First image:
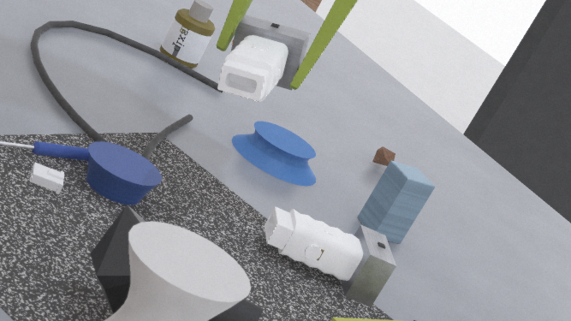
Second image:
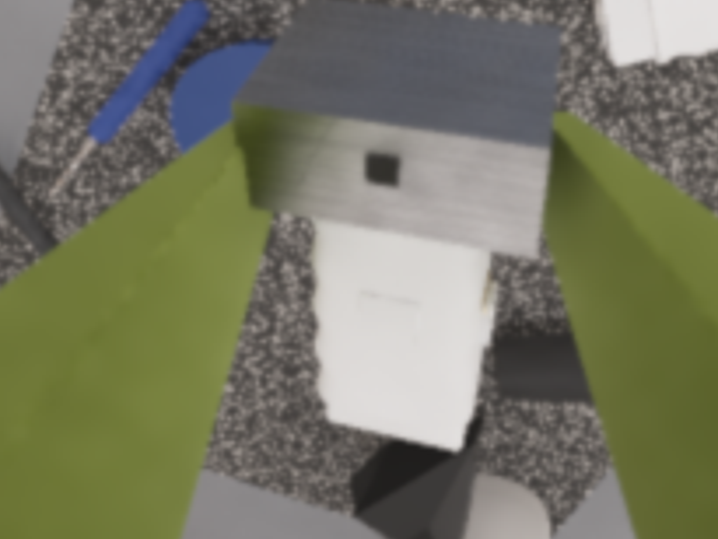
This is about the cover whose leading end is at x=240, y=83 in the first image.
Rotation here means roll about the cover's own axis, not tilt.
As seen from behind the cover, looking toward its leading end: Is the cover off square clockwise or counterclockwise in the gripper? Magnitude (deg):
clockwise, 13°
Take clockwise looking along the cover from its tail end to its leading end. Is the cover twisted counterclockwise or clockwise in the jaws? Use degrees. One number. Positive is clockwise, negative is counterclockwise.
13
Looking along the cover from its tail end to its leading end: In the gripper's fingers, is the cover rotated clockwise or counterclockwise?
clockwise
